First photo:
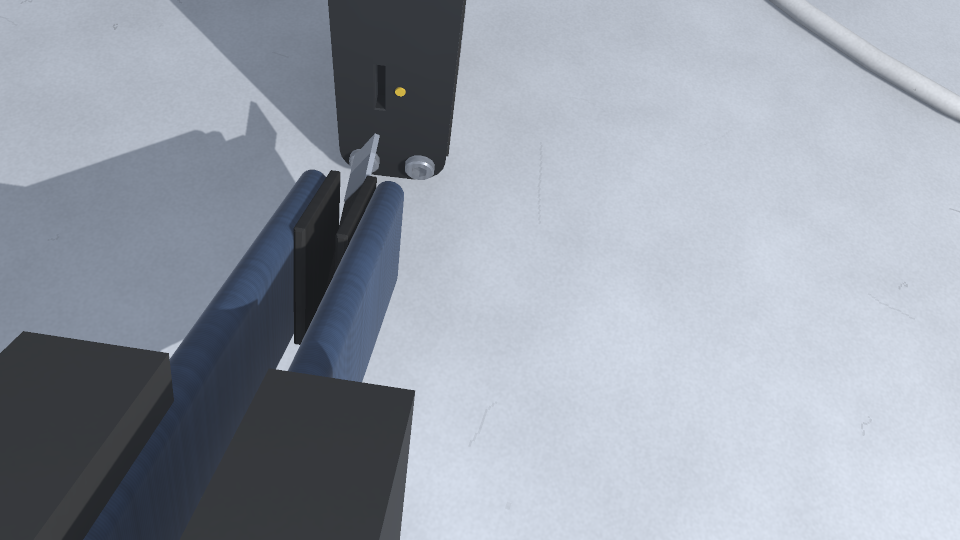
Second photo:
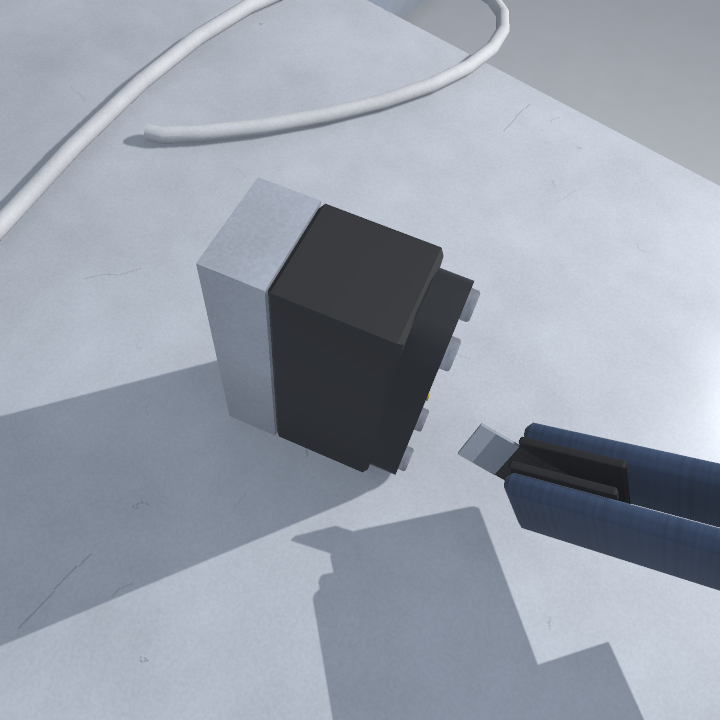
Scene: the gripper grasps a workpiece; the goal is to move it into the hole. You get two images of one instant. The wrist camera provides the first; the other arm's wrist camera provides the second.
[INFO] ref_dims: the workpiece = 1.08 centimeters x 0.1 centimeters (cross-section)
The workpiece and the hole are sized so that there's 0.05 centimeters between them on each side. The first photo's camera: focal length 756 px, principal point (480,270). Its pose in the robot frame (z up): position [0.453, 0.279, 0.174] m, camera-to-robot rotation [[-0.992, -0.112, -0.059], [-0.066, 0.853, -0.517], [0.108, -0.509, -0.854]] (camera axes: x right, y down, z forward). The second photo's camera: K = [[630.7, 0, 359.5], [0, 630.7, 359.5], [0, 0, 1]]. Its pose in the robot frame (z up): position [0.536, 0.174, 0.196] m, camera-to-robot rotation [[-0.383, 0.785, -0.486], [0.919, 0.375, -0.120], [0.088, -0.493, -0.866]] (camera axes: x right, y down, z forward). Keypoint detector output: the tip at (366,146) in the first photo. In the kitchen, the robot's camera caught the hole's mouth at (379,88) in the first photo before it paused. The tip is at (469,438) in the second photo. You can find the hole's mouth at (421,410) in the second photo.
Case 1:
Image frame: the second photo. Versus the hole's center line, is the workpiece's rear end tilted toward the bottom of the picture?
Yes

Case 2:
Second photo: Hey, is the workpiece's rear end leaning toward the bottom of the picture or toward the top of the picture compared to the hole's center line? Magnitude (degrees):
7.3° down

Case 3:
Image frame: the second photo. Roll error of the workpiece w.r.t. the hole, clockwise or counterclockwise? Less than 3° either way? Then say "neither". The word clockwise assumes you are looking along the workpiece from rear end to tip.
Clockwise

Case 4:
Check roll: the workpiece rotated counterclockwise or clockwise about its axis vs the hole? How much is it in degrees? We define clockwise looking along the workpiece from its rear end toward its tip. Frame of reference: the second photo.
24.3° clockwise

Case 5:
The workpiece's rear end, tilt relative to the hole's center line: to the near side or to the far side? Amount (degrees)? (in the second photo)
7.1° to the far side

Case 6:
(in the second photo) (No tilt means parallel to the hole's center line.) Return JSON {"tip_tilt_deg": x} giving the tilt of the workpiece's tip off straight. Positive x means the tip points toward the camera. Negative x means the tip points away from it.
{"tip_tilt_deg": 7.1}

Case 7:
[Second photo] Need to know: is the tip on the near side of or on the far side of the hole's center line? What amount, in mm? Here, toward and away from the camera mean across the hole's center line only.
1.8 mm to the far side

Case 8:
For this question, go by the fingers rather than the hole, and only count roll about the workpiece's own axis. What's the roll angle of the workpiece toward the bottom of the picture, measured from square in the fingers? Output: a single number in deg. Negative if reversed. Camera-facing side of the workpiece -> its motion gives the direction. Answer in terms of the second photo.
-26.8

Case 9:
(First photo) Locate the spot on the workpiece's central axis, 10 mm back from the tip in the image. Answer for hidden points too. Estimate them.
(356,192)

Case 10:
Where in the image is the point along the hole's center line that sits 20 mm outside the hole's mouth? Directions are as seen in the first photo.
(364,168)

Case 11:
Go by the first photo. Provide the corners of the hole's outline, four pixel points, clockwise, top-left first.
(374,65), (384,66), (384,109), (375,108)

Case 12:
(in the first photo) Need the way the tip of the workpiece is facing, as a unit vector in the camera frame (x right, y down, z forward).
[0.14, -0.92, 0.37]

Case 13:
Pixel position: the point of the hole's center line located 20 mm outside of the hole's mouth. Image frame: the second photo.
(502,444)

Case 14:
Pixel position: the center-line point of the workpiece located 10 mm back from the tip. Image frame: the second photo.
(506,460)

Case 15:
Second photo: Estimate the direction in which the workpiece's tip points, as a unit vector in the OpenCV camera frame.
[-0.87, -0.50, 0.00]

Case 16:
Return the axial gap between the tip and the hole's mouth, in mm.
12.7

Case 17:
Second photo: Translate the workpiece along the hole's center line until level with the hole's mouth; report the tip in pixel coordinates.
(418,417)

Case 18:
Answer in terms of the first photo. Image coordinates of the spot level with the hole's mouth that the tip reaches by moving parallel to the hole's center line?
(375,96)
